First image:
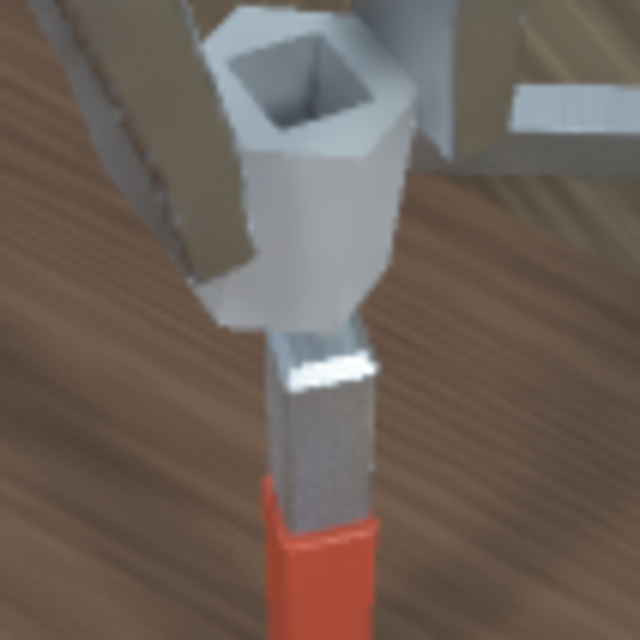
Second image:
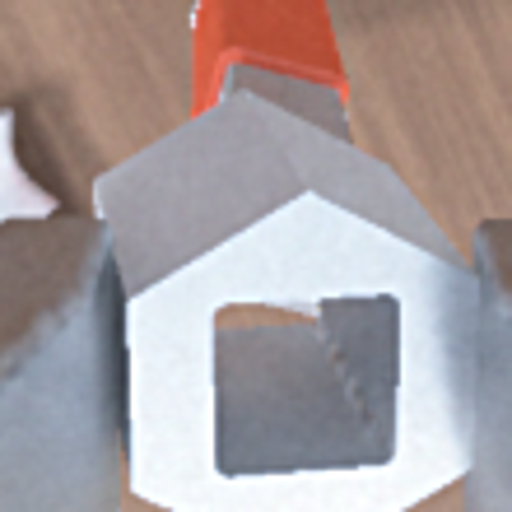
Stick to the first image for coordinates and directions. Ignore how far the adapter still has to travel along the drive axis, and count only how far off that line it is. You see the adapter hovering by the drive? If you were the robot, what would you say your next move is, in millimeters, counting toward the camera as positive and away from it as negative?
+1.7 mm
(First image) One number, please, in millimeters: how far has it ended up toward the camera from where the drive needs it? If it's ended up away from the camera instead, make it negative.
-1.7 mm
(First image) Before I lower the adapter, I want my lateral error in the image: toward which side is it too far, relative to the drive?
The left.
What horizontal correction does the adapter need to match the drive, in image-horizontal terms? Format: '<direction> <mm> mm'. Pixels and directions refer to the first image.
right 5.6 mm
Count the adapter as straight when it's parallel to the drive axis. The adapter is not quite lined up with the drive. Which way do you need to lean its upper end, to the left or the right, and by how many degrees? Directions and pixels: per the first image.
To the left, 6°
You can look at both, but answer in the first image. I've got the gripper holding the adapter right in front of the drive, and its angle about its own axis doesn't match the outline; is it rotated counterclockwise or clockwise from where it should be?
It's rotated 16° counterclockwise from where it should be.
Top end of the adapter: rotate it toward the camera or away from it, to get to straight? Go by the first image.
Toward
